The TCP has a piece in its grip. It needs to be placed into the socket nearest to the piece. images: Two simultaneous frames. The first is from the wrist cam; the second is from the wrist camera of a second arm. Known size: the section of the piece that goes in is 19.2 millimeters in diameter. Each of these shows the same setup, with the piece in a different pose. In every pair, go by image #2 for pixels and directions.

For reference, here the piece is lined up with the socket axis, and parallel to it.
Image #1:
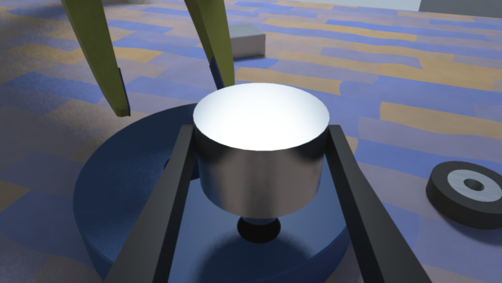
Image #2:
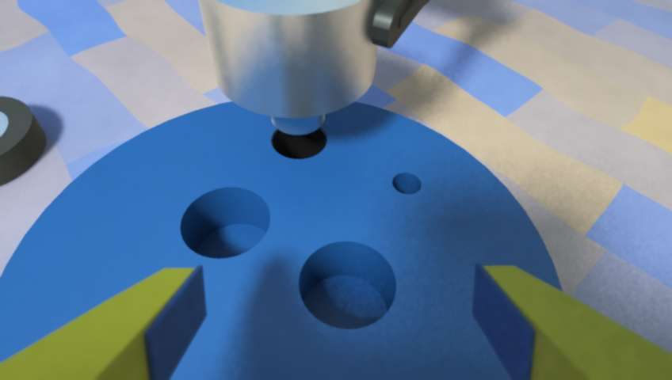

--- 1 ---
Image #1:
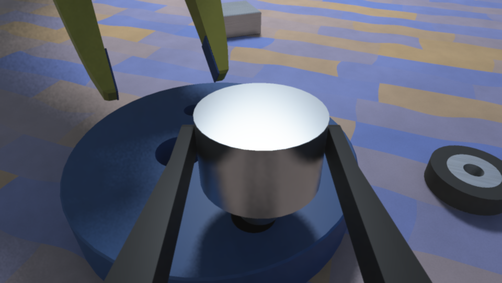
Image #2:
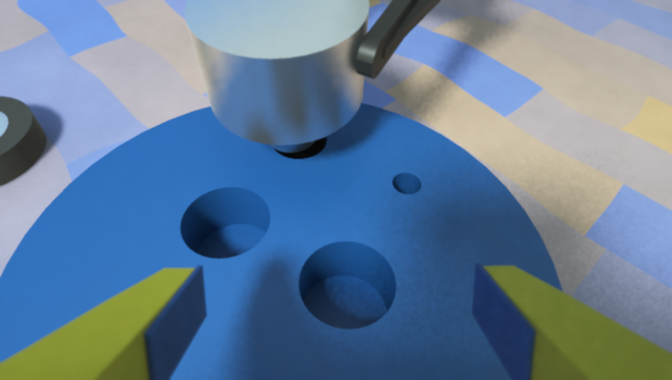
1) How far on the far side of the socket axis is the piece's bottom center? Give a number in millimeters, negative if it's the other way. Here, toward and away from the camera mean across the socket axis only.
1
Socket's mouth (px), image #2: (299, 139)
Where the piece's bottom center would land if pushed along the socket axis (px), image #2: (292, 138)
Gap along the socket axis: 2 mm

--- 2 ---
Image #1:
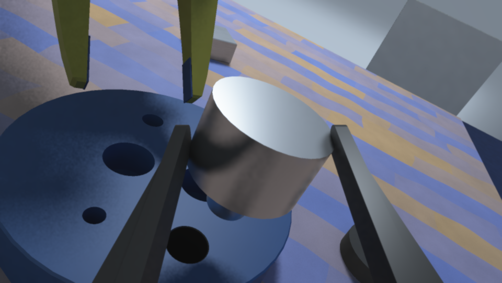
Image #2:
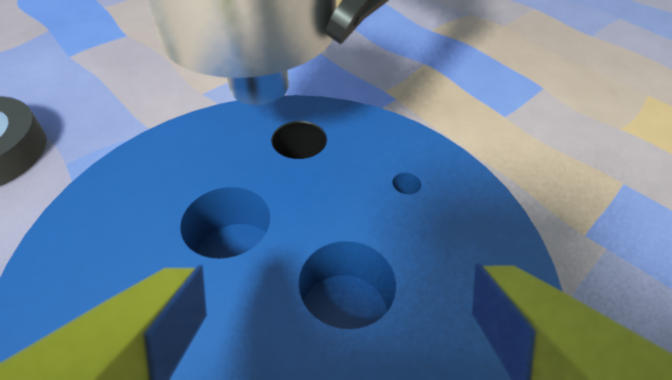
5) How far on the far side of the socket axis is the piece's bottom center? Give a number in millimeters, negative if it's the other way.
0
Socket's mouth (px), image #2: (299, 139)
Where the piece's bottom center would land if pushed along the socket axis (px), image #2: (266, 141)
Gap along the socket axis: 24 mm
